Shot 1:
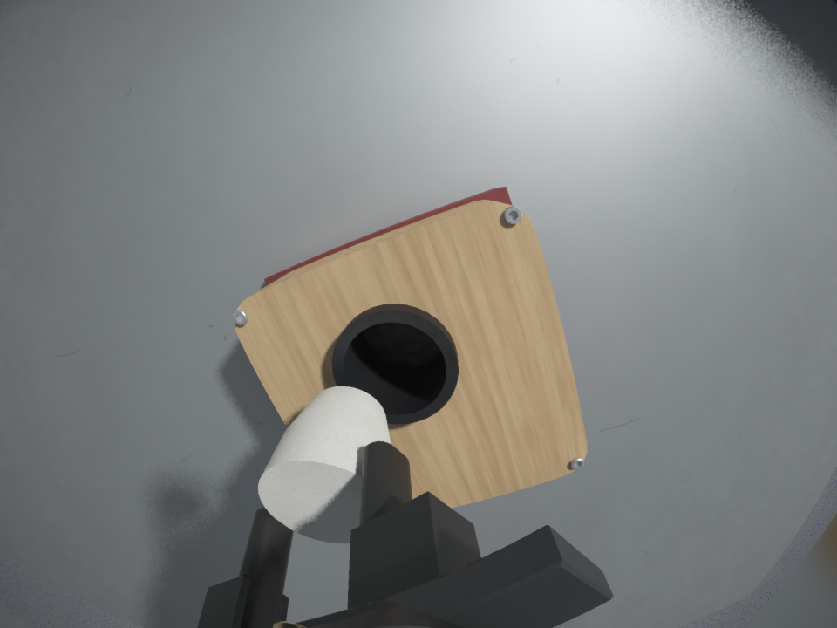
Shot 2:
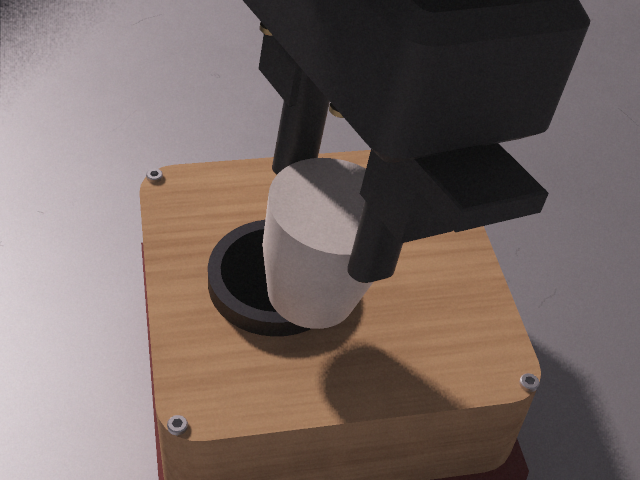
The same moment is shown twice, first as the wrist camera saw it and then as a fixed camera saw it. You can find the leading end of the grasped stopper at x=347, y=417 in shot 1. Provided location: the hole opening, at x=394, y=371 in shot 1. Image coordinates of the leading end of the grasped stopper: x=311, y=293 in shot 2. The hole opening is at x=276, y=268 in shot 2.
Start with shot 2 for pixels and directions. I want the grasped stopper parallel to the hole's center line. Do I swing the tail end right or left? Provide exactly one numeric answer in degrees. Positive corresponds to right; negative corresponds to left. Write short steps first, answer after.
Leading end at x=311, y=293
30 mm back along its center line: x=330, y=221
If it were straight, that would be at x=317, y=220
The difference has a component of 13.0 px right
At about 3.81 px/mm, that's 13.0 / 3.81 = 3.4 mm
Its tail end leans asin(3.4 / 30) = 7° that way, so its leading end points left
=> -7
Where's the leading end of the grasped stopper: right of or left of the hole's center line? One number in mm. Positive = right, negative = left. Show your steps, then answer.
Leading end at x=311, y=293, hole at x=276, y=268
Gap along the axis ≈ 8.8 mm
Pushed straight in, it lands at x=309, y=312
Its miss has a component of 36.3 px right
Scale that way ≈ 3.36 px/mm
Offset = 36.3 / 3.36 = 10.8 mm
=> 10.8
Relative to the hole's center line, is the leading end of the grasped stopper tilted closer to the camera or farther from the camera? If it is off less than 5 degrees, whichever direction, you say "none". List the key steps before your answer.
Leading end at x=311, y=293
30 mm back along its center line: x=330, y=221
If it were straight, that would be at x=317, y=220
The difference has a component of 0.9 px farther from the camera
At about 2.75 px/mm, that's 0.9 / 2.75 = 0.3 mm
Its tail end leans asin(0.3 / 30) = 1° that way, so its leading end points closer to the camera
=> none
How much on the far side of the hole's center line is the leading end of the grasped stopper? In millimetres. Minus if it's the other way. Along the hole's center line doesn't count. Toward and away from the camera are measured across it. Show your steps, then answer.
Shot 2: leading end at x=311, y=293, hole at x=276, y=268
Shot 1: leading end at x=347, y=417, hole at x=394, y=371
Let g be the gap along the axis, d the offset away from shot 2's camera, and s the offset to the right in shot 2
s ≈ 10.8 mm
In shot 2 it looks -6.7 mm out along the axis: 0.65 g + 0.76 d - 0.02 s = -6.7
In shot 1 it looks -10.7 mm across the axis (right is positive): 0.92 d + 0.39 s = -10.7
Solving: g = 9.0 mm, d = -16.2 mm
=> -16.2
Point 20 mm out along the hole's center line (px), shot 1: x=385, y=403
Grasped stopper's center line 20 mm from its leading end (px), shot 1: x=335, y=462
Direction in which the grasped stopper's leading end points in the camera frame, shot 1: [0.02, -0.41, 0.91]
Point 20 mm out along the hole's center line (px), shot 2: x=278, y=222
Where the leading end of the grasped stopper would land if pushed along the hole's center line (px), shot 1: x=353, y=403
